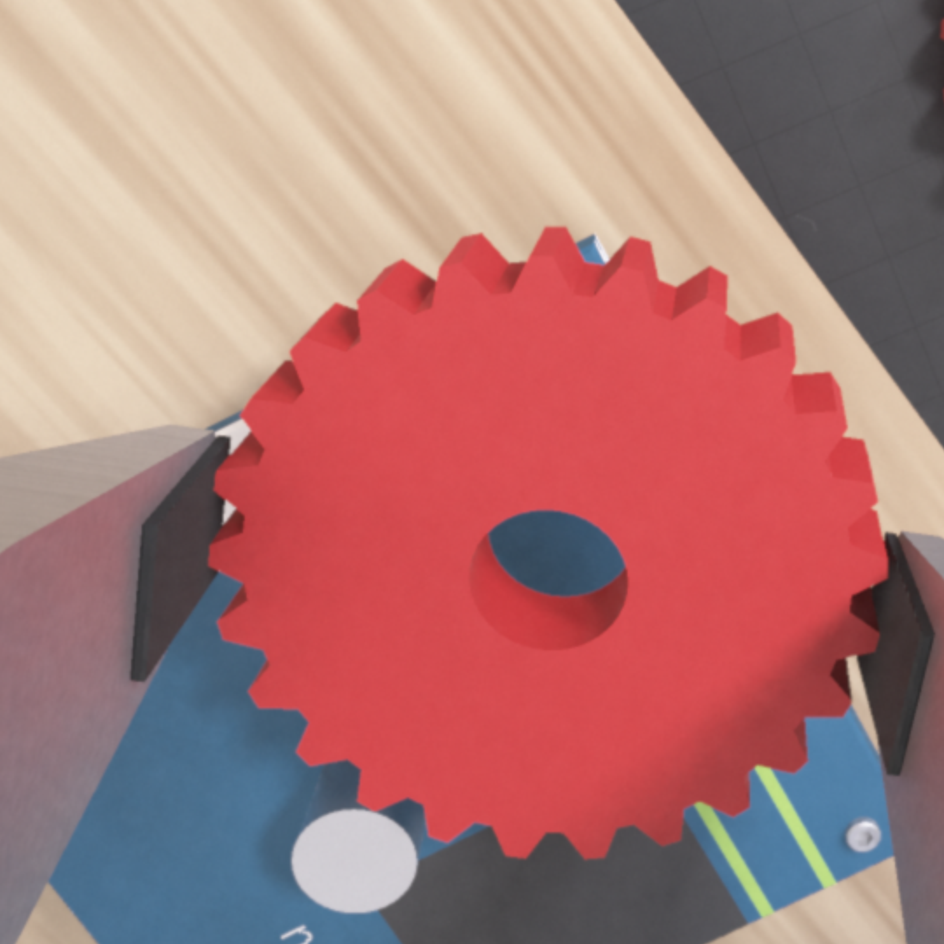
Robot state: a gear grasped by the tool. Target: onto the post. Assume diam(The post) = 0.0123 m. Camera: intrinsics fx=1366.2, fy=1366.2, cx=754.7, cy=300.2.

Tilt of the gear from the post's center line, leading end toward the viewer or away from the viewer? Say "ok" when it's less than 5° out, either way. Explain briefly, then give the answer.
If it were straight, the gear would be seen about 26° from end-on
It's seen about 29° from end-on
Its back end leans 29 - 26 = 3° away from the viewer, so its leading end points toward the viewer
So: ok
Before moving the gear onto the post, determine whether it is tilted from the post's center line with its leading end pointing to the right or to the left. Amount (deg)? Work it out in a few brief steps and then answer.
Leading end at [562, 531]
10 mm back along its center line: [547, 587]
If it were straight, that would be at [556, 583]
The difference has a component of 8.1 px to the left
At about 11.93 px/mm, that's 8.1 / 11.93 = 0.7 mm
Its back end leans asin(0.7 / 10) = 4° that way, so its leading end points to the right
So: right, 4°
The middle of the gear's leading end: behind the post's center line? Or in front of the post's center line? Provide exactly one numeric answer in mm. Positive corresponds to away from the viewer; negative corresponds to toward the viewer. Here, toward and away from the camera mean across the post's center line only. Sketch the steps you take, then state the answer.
Leading end at [562, 531], post at [354, 861]
Gap along the axis ≈ 4.5 mm
Pushed straight on, it lands at [564, 510]
Its miss has a component of 381.9 px toward the viewer
Scale that way ≈ 9.08 px/mm
Offset = 381.9 / 9.08 = 42.1 mm
So: -42.1
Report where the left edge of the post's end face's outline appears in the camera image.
[292, 852]
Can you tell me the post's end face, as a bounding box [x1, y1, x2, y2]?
[292, 810, 416, 912]
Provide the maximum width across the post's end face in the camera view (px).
124 px
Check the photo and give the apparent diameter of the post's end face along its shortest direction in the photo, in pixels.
102 px
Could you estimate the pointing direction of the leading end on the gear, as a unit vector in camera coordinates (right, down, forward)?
[-0.01, -0.31, 0.95]
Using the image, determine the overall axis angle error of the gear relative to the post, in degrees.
5°
